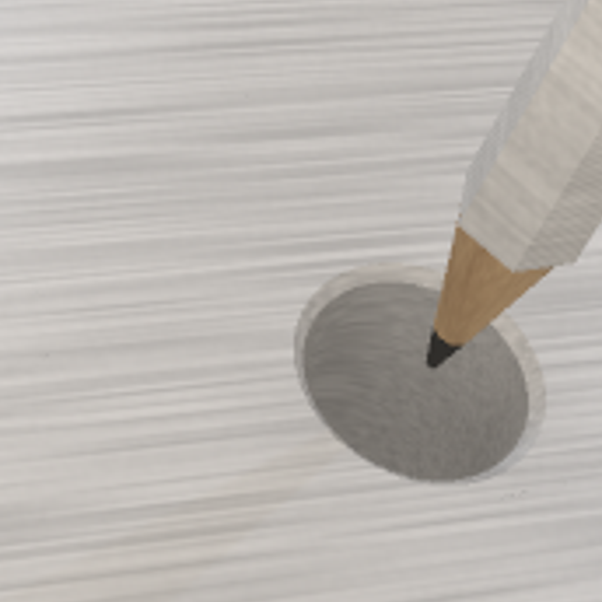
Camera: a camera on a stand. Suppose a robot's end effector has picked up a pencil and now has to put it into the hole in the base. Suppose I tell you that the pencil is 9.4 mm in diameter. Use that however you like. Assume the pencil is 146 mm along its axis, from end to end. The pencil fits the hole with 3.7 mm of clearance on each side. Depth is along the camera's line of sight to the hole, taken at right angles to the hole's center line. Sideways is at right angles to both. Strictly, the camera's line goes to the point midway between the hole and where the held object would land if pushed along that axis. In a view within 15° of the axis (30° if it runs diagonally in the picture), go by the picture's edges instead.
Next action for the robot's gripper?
It's lined up and straight, so guide it straight in.

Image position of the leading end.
(432, 362)

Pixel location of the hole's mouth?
(420, 371)

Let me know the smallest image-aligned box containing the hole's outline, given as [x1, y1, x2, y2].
[307, 274, 533, 473]

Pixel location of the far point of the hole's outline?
(464, 293)

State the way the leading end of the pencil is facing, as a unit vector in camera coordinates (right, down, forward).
[-0.30, 0.64, 0.71]

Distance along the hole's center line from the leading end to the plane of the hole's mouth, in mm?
3 mm

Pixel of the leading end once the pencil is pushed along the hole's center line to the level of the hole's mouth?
(420, 383)
